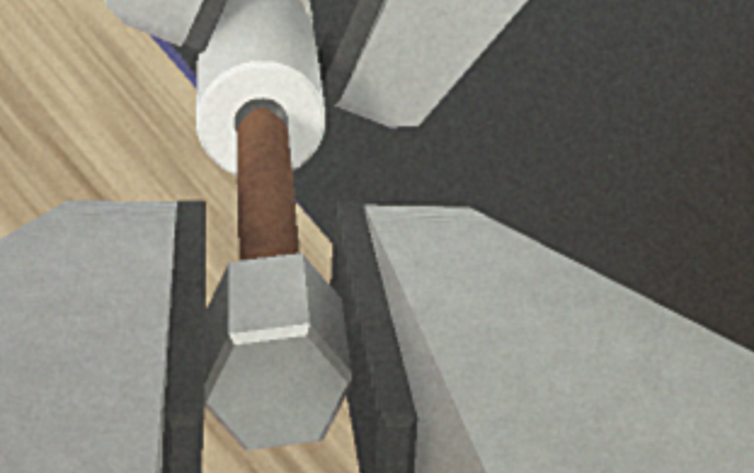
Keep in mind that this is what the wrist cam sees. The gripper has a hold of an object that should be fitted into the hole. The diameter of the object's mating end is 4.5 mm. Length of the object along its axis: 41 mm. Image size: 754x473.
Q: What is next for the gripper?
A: It's lined up and straight, so slide it straight in.
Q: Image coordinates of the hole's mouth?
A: (261, 122)
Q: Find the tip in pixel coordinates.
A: (261, 122)
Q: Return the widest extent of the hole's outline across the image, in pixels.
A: 55 px
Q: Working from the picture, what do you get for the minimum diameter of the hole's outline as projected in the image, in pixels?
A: 50 px
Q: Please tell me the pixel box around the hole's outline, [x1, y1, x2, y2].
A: [233, 97, 288, 147]
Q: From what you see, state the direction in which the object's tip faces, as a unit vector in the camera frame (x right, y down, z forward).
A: [-0.11, -0.32, 0.94]
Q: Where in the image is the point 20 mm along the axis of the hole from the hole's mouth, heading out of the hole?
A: (267, 234)
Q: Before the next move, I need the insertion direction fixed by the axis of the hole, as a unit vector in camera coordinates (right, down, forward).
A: [-0.11, -0.32, 0.94]
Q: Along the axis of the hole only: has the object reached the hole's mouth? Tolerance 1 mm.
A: Yes
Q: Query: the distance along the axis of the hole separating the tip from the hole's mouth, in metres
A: 0.000 m
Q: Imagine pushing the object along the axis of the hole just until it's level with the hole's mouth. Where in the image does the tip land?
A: (261, 121)
